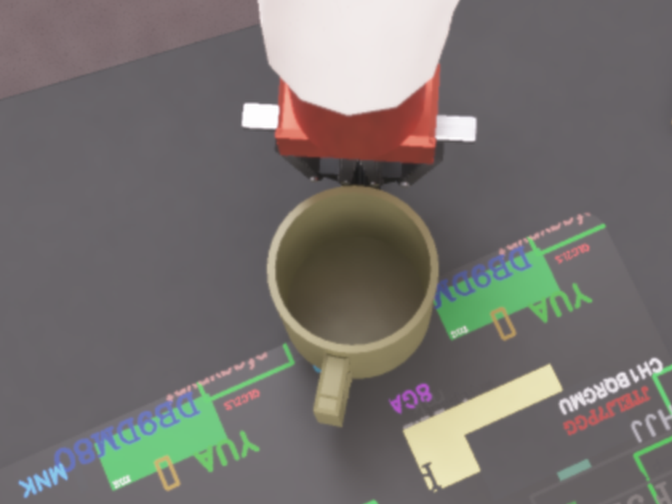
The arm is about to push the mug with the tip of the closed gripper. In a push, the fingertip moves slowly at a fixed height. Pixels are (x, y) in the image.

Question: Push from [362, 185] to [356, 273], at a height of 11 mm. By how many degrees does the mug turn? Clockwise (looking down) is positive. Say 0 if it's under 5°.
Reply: 0
